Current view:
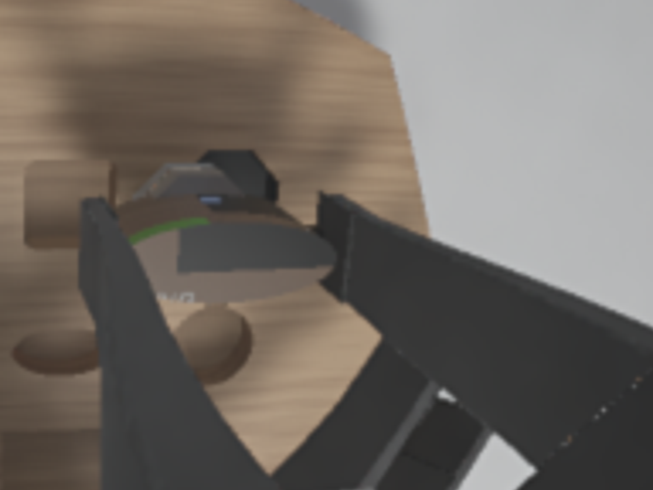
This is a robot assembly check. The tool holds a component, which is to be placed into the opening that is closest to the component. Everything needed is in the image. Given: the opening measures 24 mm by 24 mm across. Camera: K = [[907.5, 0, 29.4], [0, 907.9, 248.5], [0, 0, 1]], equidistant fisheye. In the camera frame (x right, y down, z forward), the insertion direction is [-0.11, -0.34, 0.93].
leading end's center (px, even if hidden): (183, 215)
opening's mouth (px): (226, 204)
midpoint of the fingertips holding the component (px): (211, 237)
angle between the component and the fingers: 0 deg
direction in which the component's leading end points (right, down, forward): [-0.11, -0.31, 0.94]
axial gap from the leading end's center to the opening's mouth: 7.4 mm
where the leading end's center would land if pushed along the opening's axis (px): (174, 204)

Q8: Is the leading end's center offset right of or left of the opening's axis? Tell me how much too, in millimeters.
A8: 11.5 mm left

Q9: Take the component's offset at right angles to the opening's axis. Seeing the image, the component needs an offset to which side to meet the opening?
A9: The right
